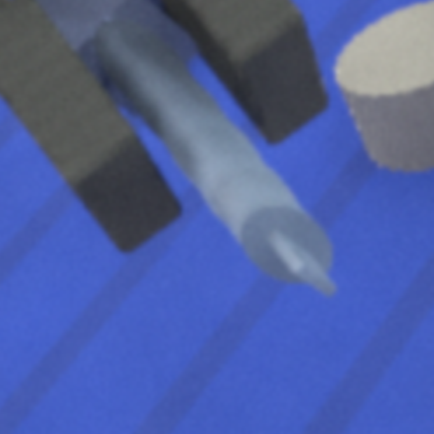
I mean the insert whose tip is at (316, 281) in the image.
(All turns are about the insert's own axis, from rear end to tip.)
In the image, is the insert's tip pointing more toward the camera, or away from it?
toward
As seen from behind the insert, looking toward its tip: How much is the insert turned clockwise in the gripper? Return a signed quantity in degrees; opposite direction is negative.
14.3
